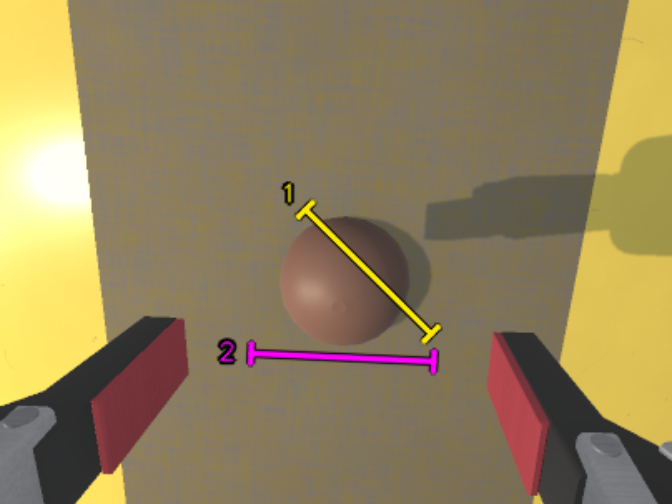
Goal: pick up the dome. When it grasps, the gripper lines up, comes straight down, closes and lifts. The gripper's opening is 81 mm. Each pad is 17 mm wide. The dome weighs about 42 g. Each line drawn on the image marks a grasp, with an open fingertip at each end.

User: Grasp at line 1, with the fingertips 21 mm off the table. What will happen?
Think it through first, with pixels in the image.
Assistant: Open fingertips: (305, 209) and (431, 333)
Way in: clear.
The fingers overlap it by 10 mm from their tips.
They meet a corner or a slope.
That's too steep for friction to hold.
Answer: It slips out of the fingers as they lift.
